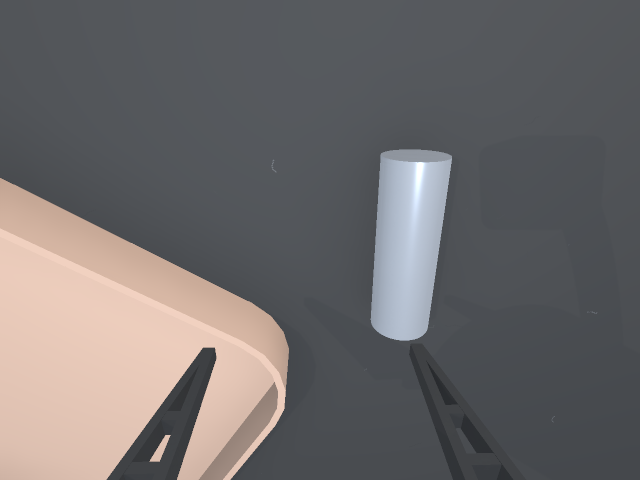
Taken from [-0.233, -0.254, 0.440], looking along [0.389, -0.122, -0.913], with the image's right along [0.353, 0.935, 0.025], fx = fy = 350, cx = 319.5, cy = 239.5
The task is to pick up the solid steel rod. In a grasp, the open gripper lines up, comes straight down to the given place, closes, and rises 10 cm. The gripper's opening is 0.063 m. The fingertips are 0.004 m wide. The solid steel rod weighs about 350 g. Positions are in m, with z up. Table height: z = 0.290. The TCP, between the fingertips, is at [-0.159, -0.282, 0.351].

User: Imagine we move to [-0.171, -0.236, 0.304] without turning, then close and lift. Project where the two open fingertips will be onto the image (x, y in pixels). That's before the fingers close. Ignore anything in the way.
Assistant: [331, 220] and [480, 219]

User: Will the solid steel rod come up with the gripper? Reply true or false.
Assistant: true
